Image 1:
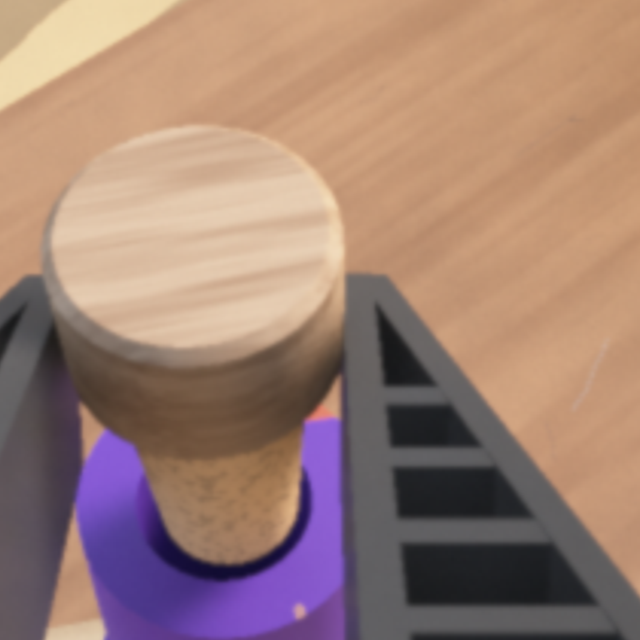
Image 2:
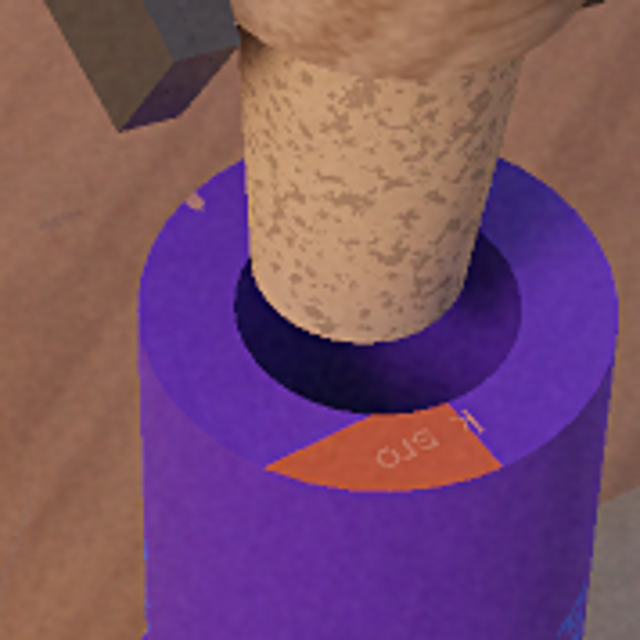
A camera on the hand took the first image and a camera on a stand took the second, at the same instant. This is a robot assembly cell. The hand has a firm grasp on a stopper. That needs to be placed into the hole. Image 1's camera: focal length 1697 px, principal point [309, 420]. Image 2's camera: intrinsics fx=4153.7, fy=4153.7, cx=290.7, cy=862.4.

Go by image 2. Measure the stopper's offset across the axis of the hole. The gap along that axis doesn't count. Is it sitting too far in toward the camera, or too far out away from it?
Too far out away from it
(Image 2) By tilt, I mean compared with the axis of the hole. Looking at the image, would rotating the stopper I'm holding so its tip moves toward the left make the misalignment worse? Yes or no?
Yes
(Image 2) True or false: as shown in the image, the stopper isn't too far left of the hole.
False
